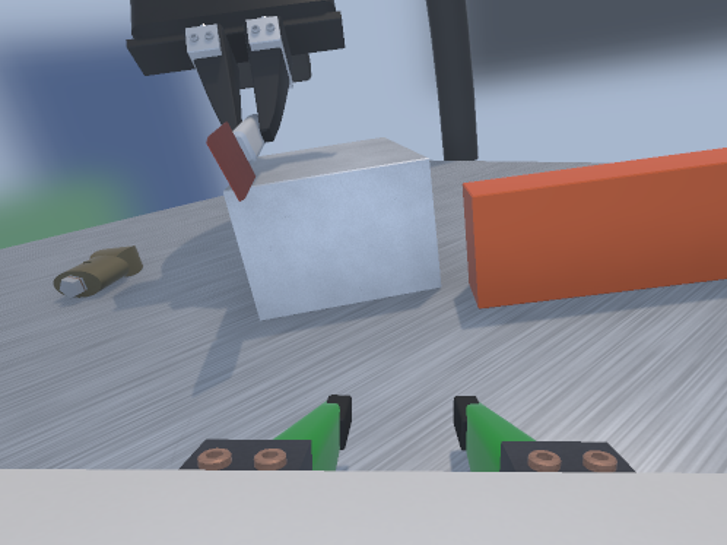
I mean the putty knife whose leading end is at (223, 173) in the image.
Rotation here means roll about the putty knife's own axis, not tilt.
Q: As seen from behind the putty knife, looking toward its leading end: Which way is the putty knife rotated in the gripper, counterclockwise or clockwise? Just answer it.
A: clockwise
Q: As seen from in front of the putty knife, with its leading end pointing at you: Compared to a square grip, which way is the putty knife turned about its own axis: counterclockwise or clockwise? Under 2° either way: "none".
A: counterclockwise
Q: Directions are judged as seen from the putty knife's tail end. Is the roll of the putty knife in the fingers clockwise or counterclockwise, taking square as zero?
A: clockwise
